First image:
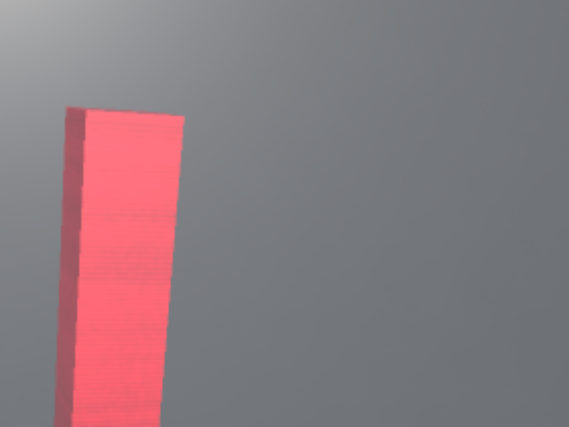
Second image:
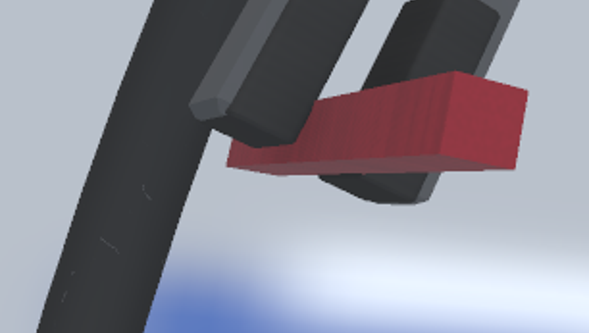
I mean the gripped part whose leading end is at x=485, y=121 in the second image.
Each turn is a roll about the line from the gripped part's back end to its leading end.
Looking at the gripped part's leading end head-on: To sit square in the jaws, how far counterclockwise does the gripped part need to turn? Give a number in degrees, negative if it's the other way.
-15
